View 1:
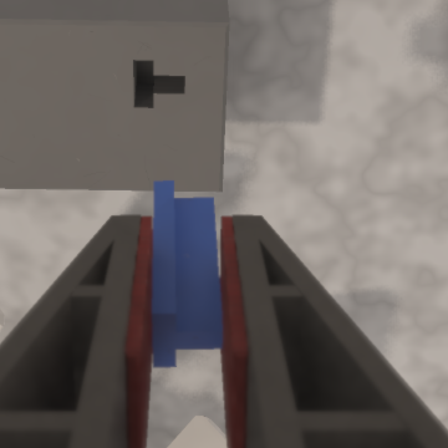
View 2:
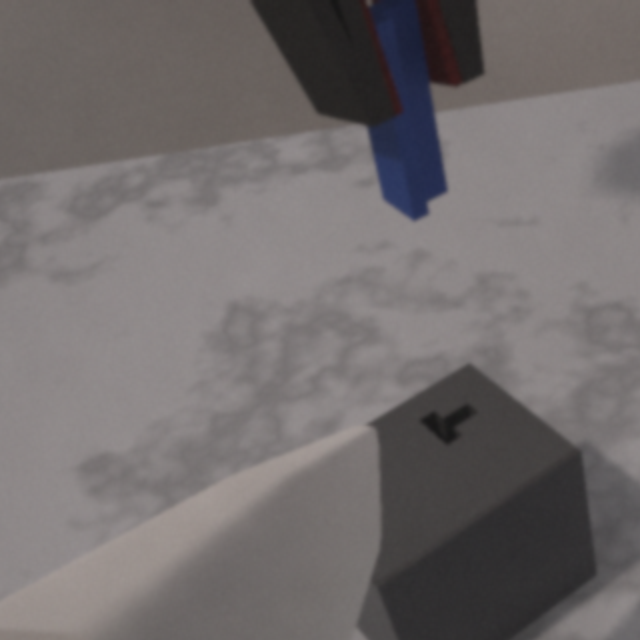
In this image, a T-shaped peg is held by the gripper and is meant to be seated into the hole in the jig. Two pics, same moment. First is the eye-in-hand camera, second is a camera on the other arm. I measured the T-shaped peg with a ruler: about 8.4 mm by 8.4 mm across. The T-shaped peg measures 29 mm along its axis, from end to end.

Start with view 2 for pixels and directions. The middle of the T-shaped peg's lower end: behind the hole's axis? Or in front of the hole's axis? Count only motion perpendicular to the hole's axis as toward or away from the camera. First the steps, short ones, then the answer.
View 2: tip at [421, 199], hole at [453, 420]
View 1: tip at [184, 205], hole at [159, 84]
Let g be the gap along the axis, d the offset away from view 2's camera, and s the offset to the right in view 2
s ≈ 3.4 mm
In view 2 it looks 33.9 mm out along the axis: 0.73 g + 0.68 d - 0.01 s = 33.9
In view 1 it looks 16.7 mm out along the axis: 0.42 g - 0.83 d + 0.37 s = 16.7
Solving: g = 43.4 mm, d = 3.3 mm
=> behind
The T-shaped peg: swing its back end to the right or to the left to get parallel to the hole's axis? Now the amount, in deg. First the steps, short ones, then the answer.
Tip at [421, 199]
20 mm back along its center line: [396, 74]
If it were straight, that would be at [391, 73]
The difference has a component of 4.4 px to the right
At about 7.23 px/mm, that's 4.4 / 7.23 = 0.6 mm
Its back end leans asin(0.6 / 20) = 2° that way, so its tip points to the left
=> 2 degrees left
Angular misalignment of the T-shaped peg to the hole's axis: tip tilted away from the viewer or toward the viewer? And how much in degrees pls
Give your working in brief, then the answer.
If it were straight, the T-shaped peg would be seen about 59° from end-on
It's seen about 58° from end-on
Its back end leans 59 - 58 = 1° toward the viewer, so its tip points away from the viewer
=> 1 degree away
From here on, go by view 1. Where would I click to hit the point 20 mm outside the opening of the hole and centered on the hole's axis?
[156, 137]
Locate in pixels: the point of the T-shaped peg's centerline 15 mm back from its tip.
[185, 268]
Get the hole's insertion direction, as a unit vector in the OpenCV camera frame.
[0.00, -0.57, 0.82]
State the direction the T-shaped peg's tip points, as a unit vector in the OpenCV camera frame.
[-0.02, -0.60, 0.80]
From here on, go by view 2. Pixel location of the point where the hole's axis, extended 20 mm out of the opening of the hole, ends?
[431, 334]
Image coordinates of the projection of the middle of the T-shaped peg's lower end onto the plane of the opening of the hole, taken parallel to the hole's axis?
[468, 404]
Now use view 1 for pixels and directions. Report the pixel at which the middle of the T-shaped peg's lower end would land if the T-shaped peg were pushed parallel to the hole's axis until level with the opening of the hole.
[184, 78]
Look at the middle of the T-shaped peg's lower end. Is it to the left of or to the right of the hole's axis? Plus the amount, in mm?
4.4 mm right
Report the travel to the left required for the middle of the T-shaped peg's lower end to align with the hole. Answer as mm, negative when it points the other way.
4.4
